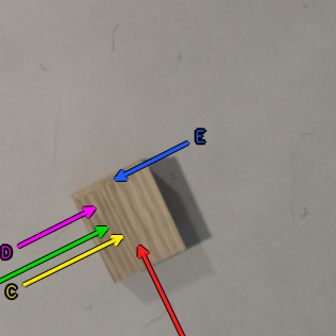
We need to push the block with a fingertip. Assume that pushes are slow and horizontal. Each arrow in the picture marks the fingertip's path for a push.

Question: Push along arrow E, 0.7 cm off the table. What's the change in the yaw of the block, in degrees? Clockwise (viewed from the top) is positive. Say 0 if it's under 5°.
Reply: -36
